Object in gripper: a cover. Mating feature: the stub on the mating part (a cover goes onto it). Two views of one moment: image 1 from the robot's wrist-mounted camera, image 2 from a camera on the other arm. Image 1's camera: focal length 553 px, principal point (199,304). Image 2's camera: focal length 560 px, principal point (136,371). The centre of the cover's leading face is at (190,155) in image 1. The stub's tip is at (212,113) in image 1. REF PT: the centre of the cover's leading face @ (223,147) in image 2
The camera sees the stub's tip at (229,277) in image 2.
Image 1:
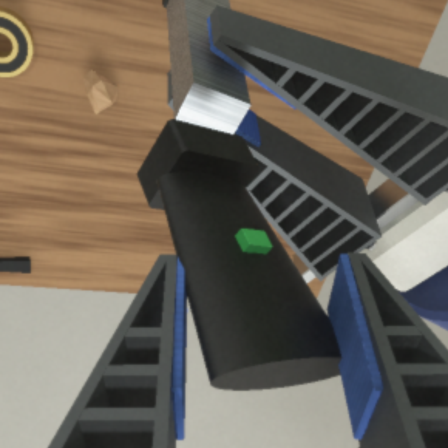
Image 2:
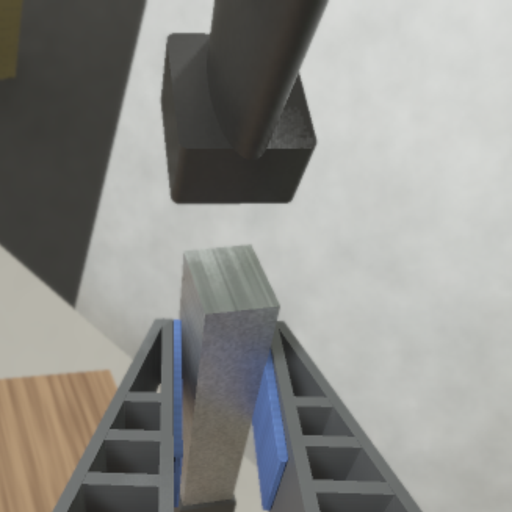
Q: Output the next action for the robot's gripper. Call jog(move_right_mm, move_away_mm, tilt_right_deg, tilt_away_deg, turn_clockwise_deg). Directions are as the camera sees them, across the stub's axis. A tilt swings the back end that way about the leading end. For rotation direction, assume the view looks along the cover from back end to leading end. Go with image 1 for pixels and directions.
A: jog(6.6, 2.4, -15, -8, -5)
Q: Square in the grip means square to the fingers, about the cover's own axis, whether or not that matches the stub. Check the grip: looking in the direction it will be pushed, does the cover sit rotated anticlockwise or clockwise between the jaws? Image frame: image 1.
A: It sits rotated clockwise between the jaws.
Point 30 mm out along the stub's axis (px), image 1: (223,192)
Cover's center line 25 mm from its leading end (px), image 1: (227,236)
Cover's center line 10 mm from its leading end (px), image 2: (238,88)
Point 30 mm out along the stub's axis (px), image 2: (258,89)
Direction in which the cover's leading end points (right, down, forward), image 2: [-0.05, 0.42, 0.91]
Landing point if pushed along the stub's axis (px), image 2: (211,252)
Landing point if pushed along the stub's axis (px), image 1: (185,108)
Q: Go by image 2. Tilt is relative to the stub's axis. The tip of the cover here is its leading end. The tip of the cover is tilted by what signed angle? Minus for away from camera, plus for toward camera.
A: -16°
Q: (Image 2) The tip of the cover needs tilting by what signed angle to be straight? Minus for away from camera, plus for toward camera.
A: +16°
